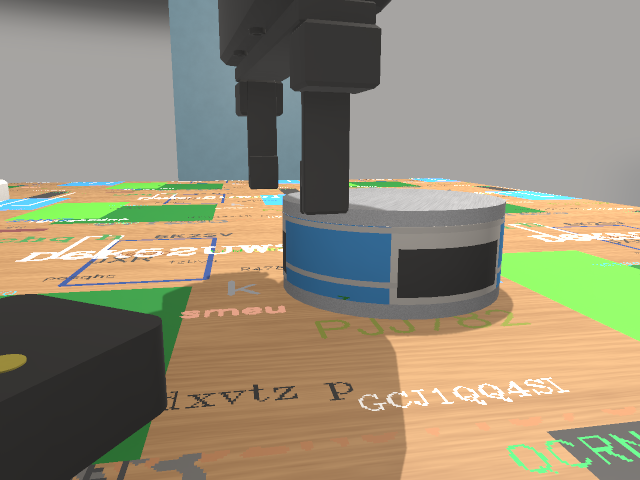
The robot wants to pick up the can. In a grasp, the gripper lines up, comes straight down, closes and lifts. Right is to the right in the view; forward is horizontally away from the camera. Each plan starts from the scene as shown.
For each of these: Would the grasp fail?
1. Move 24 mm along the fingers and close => Yes
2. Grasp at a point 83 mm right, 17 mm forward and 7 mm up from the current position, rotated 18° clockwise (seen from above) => Yes
